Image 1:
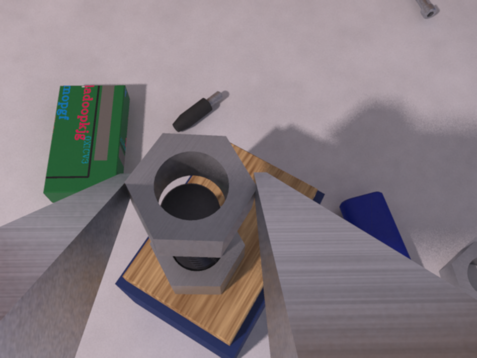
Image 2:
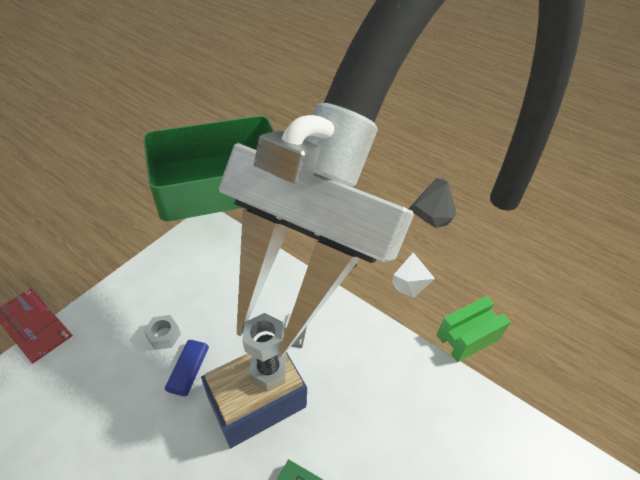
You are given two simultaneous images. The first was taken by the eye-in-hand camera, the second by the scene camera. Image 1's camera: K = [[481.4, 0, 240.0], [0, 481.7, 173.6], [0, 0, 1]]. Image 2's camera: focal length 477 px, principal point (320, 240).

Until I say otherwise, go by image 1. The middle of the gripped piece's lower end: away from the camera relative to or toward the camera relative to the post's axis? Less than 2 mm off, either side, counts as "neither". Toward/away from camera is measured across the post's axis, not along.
neither
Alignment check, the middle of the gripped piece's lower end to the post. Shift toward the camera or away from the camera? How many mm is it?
0.2 mm toward
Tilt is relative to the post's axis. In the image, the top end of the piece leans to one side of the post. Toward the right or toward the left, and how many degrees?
Toward the right, 3.5°
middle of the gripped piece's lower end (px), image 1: (192, 206)
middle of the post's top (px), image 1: (189, 210)
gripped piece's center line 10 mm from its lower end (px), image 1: (191, 194)
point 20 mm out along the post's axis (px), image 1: (184, 185)
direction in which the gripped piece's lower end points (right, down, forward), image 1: [-0.08, 0.41, 0.91]
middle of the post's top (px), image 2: (266, 343)
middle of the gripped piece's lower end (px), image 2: (264, 342)
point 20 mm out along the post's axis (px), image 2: (265, 331)
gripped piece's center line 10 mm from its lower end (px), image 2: (263, 335)
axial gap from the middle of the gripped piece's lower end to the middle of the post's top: 2.4 mm
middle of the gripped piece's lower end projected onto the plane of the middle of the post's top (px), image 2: (264, 343)
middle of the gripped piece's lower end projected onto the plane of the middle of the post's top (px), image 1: (192, 209)
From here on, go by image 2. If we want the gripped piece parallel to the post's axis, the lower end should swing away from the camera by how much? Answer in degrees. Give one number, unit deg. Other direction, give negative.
2.1
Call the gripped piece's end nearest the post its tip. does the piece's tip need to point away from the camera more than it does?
yes
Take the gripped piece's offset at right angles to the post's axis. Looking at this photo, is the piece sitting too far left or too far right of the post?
It's sitting too far left.
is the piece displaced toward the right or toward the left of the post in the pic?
toward the left
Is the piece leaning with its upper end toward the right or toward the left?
Its upper end is leaning toward the left.
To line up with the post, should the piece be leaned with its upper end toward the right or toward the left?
Its upper end should be leaned toward the right.
